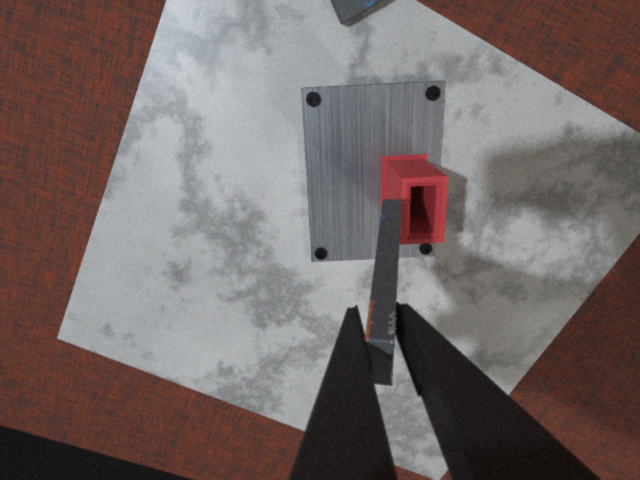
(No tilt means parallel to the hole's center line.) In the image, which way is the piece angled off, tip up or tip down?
Tip up

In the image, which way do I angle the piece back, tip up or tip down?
Tip down

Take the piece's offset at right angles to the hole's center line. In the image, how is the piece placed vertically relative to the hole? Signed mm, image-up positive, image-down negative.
-0.8 mm

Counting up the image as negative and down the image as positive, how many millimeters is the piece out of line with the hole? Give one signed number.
+0.8 mm

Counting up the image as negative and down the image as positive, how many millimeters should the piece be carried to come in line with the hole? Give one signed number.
-0.8 mm

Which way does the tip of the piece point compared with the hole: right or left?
Right

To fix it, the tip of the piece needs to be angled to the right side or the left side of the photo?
It needs to be angled to the left side.

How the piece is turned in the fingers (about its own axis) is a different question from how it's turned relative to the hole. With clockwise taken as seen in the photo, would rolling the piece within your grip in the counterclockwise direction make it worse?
Yes

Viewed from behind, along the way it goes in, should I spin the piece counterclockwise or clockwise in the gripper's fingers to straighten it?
clockwise

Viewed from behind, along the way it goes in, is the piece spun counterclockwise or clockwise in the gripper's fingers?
counterclockwise

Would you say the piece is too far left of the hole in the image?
Yes

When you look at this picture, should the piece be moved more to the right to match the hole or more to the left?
right

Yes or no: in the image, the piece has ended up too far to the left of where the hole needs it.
Yes
